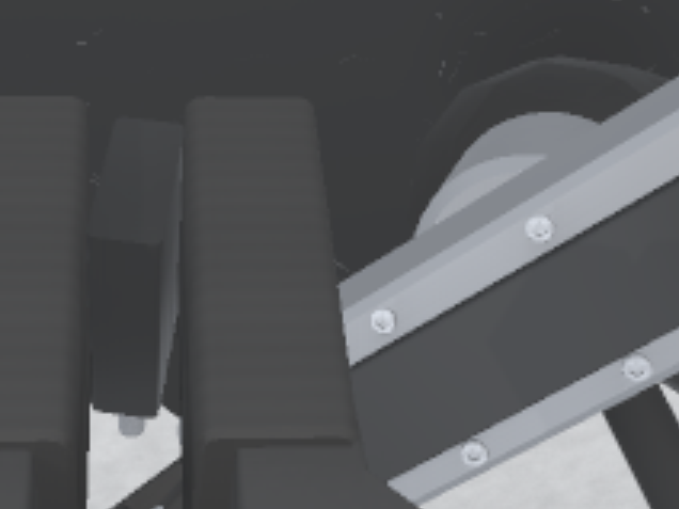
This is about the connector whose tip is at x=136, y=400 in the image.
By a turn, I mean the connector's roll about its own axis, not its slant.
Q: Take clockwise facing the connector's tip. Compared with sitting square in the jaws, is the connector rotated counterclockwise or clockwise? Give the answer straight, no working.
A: counterclockwise
